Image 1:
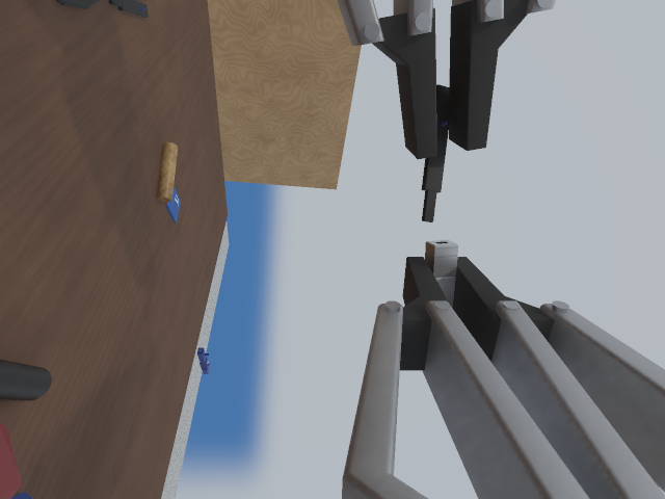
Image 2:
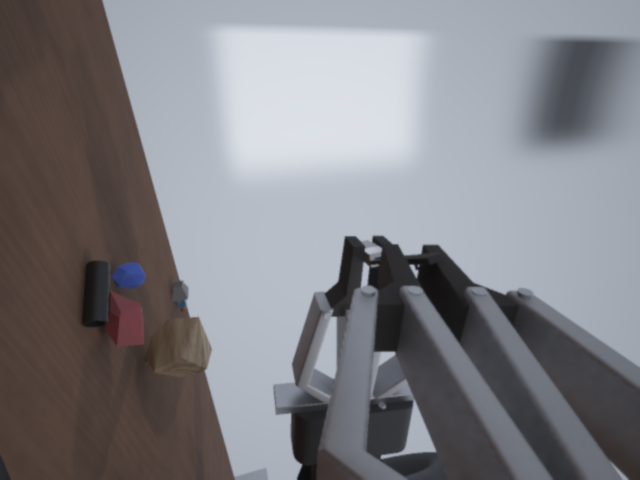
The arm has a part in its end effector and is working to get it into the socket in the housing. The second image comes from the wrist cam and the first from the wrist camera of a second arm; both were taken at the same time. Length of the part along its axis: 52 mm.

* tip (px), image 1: [427, 221]
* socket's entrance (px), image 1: [441, 242]
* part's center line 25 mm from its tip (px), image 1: [435, 157]
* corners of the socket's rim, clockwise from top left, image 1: [435, 242], [445, 241], [448, 243], [438, 243]
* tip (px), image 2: [373, 261]
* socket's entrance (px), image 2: [378, 259]
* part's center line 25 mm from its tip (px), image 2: [398, 260]
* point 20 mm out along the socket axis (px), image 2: [392, 269]
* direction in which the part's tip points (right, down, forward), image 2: [-0.30, 0.07, 0.95]
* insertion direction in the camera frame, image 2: [-0.16, -0.20, 0.97]
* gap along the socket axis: 8 mm
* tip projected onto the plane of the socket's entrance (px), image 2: [368, 258]
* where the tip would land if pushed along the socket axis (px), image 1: [426, 242]
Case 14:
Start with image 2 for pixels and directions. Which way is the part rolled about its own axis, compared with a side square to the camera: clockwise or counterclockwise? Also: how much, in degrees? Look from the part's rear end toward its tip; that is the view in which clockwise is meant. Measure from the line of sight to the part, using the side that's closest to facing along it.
Hard to tell from this view: somewhere between 7.0° clockwise and 27.0° counterclockwise. I'd look again from closer, or from another side.
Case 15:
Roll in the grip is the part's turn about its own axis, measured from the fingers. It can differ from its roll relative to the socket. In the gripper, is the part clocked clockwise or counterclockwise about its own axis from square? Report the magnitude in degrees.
Unclear from this view: somewhere between 5.0° clockwise and 29.0° counterclockwise. A closer look or another angle would help.
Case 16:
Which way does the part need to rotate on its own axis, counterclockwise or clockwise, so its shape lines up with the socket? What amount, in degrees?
Unclear from this view: somewhere between 27.0° clockwise and 7.0° counterclockwise. I'd look again from closer, or from another side.
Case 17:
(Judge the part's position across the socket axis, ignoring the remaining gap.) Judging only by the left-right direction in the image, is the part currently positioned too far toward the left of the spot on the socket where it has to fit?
Yes
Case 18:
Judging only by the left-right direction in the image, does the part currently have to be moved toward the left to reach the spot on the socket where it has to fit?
No
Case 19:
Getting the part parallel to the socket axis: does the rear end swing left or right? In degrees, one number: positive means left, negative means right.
8.8
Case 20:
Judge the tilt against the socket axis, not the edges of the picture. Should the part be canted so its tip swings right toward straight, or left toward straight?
Right
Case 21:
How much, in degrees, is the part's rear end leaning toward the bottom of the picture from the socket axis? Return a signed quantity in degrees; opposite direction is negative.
-15.3
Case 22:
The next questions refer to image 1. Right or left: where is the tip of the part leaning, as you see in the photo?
left
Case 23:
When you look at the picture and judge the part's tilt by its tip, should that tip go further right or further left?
The tip should go further right.
